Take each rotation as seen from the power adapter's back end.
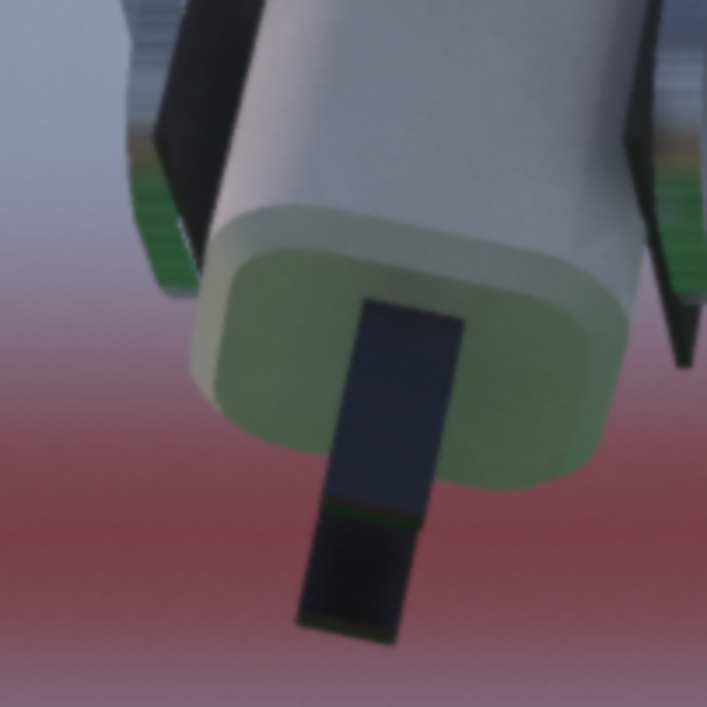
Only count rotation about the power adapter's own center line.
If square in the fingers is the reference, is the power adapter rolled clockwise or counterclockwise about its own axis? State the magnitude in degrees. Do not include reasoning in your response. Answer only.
counterclockwise, 18°
